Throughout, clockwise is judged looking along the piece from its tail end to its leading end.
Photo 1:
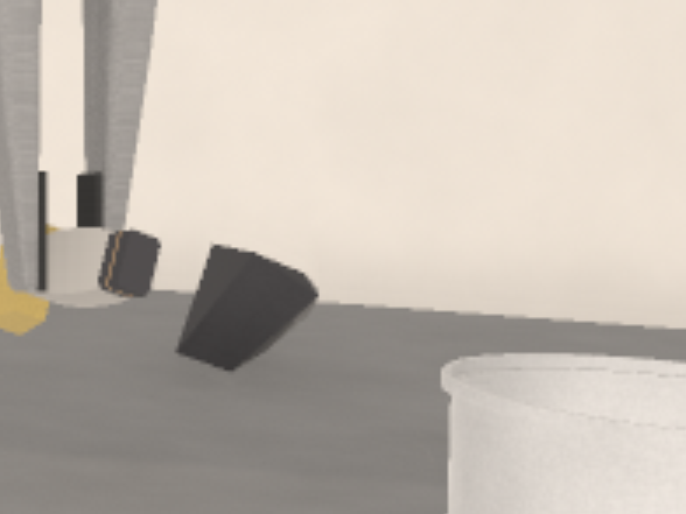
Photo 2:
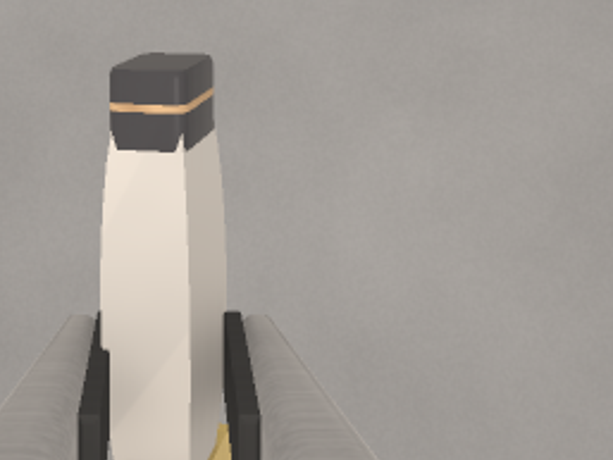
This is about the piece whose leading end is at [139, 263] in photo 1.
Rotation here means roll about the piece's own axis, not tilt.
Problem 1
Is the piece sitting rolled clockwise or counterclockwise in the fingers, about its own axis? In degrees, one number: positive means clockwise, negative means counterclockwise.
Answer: -17
